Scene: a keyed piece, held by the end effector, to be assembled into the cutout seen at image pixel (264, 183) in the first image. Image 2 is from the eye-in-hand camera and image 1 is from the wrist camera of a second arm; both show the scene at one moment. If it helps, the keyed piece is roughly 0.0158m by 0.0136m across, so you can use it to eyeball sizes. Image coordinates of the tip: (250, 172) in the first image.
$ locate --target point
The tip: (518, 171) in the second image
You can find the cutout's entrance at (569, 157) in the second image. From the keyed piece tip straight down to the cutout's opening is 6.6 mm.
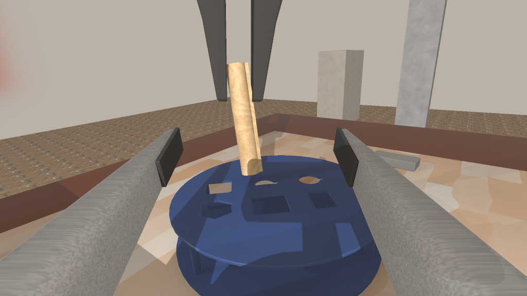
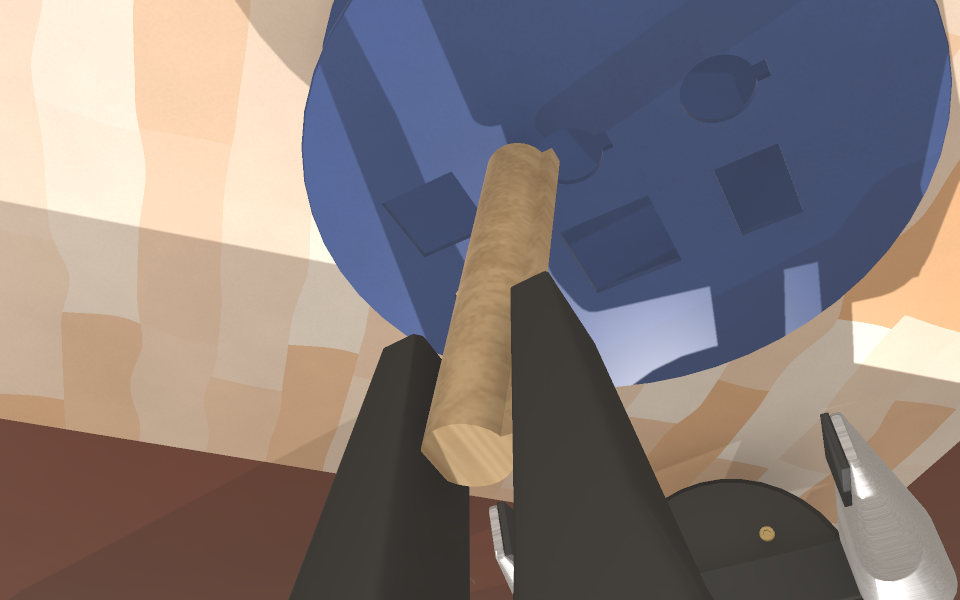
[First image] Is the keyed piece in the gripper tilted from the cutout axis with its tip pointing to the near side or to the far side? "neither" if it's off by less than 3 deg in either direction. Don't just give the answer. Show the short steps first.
If it were straight, the keyed piece would be seen about 66° from end-on
It's seen about 73° from end-on
Its rear end leans 73 - 66 = 7° to the far side, so its tip points to the near side
Final answer: near side

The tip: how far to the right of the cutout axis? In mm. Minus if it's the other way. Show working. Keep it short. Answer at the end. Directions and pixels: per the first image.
Tip at (250, 172), cutout at (264, 183)
Gap along the axis ≈ 6.6 mm
Pushed straight in, it lands at (251, 180)
Its miss has a component of 13.2 px left
Scale that way ≈ 1.33 px/mm
Offset = 13.2 / 1.33 = 9.9 mm
Final answer: -9.9

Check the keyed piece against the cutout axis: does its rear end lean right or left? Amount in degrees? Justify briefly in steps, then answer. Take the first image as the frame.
Tip at (250, 172)
50 mm back along its center line: (241, 106)
If it were straight, that would be at (246, 106)
The difference has a component of 5.8 px left
At about 1.42 px/mm, that's 5.8 / 1.42 = 4.1 mm
Its rear end leans asin(4.1 / 50) = 5° that way, so its tip points right
Final answer: left, 5 deg

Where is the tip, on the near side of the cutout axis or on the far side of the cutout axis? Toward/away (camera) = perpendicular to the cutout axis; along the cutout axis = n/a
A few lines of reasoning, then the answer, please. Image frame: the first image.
The first image: tip at (250, 172), cutout at (264, 183)
The second image: tip at (518, 171), cutout at (569, 157)
Let g be the gap along the axis, d the offset away from the first image's camera, and s the offset to the right in the first image
s ≈ -9.9 mm
In the first image it looks 8.3 mm out along the axis: 0.9 g + 0.44 d + 0.01 s = 8.3
In the second image it looks 1.4 mm out along the axis: 0.57 g - 0.79 d - 0.21 s = 1.4
Solving: g = 6.6 mm, d = 5.6 mm
Final answer: far side

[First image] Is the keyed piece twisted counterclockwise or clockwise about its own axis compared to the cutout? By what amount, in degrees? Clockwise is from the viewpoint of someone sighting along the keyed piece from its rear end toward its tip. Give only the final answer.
counterclockwise, 2 deg

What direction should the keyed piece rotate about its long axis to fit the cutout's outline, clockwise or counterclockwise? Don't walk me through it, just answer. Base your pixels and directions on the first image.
clockwise

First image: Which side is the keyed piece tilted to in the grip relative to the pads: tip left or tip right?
right
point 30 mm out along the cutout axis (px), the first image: (262, 144)
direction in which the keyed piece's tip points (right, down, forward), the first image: [0.13, 0.97, 0.20]
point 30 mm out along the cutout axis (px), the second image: (580, 245)
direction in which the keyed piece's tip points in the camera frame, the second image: [0.13, -0.64, 0.76]
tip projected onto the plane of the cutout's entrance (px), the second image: (517, 153)

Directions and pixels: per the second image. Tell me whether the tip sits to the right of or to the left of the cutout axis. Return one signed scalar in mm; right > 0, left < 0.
-11.2

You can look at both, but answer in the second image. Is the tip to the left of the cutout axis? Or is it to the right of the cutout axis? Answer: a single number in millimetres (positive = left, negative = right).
11.2

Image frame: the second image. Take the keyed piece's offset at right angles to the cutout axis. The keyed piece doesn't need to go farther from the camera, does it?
Yes, it does.

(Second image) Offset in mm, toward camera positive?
2.3 mm

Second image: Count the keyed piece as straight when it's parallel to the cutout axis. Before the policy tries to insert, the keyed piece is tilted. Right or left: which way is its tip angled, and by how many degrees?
Right, 7 degrees
